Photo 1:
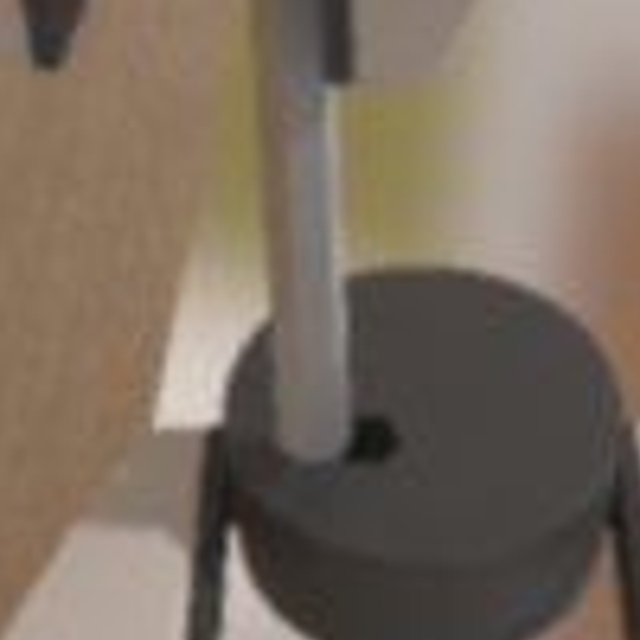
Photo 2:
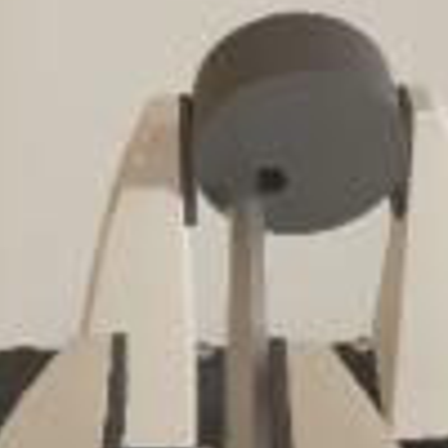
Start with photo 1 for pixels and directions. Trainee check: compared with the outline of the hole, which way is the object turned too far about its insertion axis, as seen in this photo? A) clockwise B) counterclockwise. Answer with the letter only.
B
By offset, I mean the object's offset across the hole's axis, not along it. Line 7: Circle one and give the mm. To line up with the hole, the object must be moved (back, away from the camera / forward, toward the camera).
Back, away from the camera, 2.5 mm
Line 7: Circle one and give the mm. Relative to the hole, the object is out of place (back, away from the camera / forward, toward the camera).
Forward, toward the camera, 2.5 mm
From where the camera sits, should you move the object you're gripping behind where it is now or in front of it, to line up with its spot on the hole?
Behind
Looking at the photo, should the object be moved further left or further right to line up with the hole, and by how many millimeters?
Further right, 3.9 mm
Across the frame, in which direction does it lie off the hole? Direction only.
left
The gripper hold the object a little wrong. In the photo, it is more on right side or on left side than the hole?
Left side
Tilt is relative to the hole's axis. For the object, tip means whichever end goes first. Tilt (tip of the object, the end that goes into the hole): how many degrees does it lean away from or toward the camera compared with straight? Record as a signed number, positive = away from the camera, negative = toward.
-8°
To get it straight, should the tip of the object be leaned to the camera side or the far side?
Lean it 8° to the far side.
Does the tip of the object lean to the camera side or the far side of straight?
It leans to the camera side, by 8°.
